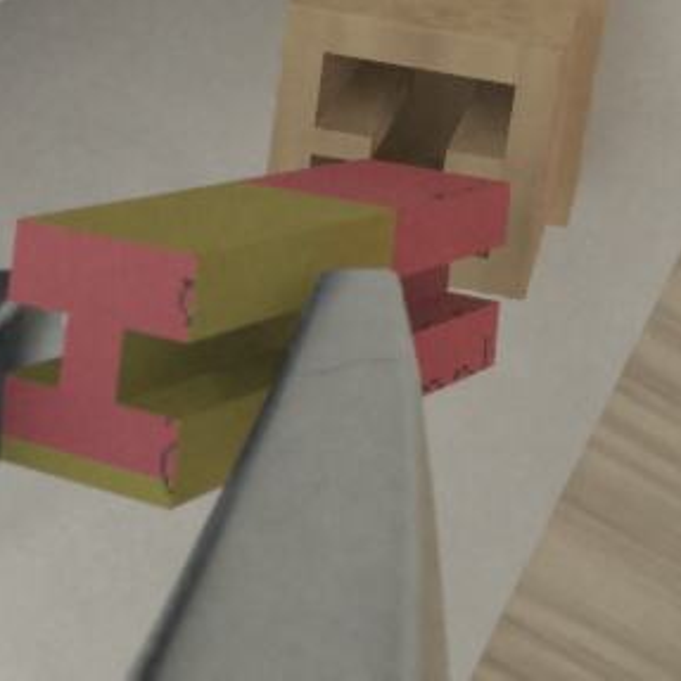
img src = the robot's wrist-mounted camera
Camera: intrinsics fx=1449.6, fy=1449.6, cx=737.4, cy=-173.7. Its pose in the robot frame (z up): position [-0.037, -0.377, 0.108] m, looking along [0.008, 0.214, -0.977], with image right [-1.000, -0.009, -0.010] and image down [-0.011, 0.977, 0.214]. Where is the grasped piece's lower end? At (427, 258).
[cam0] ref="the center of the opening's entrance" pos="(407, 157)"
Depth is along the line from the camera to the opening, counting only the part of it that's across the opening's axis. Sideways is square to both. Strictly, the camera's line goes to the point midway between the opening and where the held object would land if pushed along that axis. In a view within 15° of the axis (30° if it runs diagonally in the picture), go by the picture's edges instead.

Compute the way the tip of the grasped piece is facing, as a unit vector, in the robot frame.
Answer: [-0.37, 0.30, -0.88]

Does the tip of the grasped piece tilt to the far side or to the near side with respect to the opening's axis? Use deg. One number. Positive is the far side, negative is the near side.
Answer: +7

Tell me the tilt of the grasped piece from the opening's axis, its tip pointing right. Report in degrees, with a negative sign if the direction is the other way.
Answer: +28

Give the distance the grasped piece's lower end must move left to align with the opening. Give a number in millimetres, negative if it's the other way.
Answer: +5.4

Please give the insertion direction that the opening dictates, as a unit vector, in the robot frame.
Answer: [0.00, 0.00, -1.00]

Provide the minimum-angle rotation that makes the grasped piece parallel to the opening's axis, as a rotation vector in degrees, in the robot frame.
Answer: [-18, -22, 0]

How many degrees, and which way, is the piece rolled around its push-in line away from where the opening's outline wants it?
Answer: 9° counterclockwise.

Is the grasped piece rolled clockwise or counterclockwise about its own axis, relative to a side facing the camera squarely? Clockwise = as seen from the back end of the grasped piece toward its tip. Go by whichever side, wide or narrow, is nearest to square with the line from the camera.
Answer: clockwise

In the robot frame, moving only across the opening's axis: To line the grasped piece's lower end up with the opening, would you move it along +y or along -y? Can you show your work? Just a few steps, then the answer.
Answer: Move right ≈ -5.4 mm, along [-0.90, 0.43, 0.00]
Move to the far side ≈ -4.1 mm, along [0.43, 0.90, 0.00]
y: -5.4 × 0.43 + -4.1 × 0.9 = -6.0 mm
=> -y

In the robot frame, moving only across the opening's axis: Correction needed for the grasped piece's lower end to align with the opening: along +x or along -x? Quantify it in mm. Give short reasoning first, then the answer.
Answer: Move right ≈ -5.4 mm, along [-0.90, 0.43, 0.00]
Move to the far side ≈ -4.1 mm, along [0.43, 0.90, 0.00]
x: -5.4 × -0.9 + -4.1 × 0.43 = 3.1 mm
=> +x, 3.1 mm

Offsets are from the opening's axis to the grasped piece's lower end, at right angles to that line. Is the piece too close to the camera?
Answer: No.

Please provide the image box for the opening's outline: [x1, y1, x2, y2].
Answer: [303, 52, 512, 258]

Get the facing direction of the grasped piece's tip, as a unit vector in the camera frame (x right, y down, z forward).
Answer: [0.38, 0.10, 0.92]

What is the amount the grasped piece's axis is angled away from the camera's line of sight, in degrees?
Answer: 35 degrees

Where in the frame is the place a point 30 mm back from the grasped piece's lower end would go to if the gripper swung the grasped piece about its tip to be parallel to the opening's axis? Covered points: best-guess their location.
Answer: (326, 491)

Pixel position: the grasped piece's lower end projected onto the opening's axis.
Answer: (387, 193)

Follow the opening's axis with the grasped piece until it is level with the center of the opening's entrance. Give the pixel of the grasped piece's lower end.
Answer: (444, 219)
